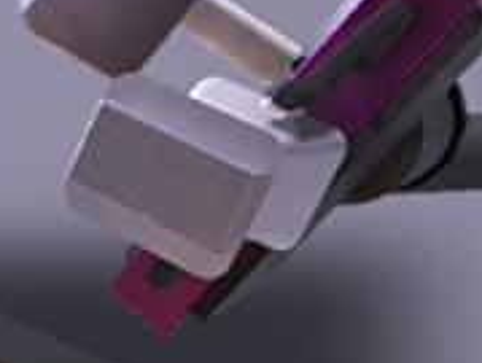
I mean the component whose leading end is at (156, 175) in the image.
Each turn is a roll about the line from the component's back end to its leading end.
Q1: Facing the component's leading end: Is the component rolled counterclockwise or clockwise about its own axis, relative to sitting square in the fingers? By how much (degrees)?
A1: 15° counterclockwise
